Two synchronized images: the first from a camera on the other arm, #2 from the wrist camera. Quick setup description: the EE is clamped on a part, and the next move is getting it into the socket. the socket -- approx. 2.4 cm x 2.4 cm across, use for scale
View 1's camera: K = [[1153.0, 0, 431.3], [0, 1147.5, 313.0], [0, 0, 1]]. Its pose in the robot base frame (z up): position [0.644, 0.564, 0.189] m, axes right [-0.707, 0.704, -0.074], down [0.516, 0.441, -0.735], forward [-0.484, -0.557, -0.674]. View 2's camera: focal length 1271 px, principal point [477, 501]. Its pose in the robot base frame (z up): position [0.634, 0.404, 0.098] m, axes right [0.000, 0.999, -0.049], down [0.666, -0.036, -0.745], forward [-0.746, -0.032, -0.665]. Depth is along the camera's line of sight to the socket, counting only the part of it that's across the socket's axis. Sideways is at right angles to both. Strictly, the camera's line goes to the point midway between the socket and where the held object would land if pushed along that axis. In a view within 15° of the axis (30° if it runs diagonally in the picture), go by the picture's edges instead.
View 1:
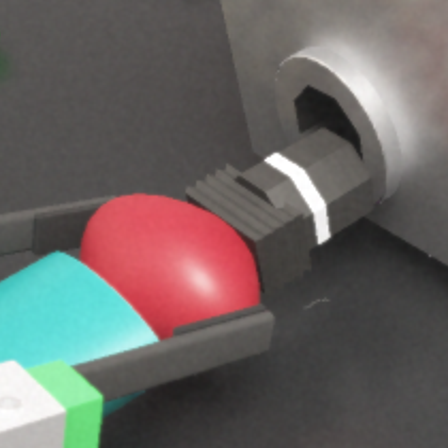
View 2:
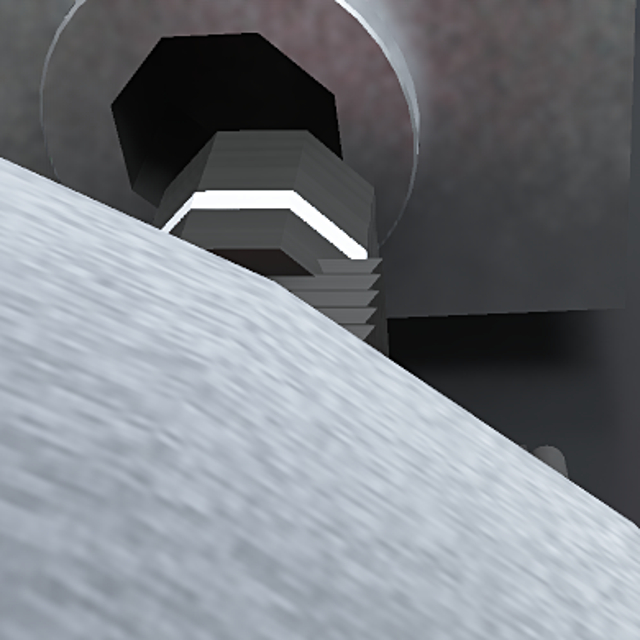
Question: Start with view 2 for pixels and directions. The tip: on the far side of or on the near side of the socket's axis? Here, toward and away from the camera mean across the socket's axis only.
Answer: Far side
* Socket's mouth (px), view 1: [328, 134]
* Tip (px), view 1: [342, 172]
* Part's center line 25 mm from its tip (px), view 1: [262, 220]
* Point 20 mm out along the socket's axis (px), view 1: [263, 172]
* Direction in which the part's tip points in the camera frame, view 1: [0.71, -0.51, 0.49]
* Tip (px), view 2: [276, 221]
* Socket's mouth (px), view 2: [230, 143]
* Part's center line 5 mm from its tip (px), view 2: [270, 243]
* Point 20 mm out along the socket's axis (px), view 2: [200, 237]
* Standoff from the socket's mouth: 0.3 mm
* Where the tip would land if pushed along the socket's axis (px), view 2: [276, 220]
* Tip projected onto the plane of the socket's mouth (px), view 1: [343, 172]
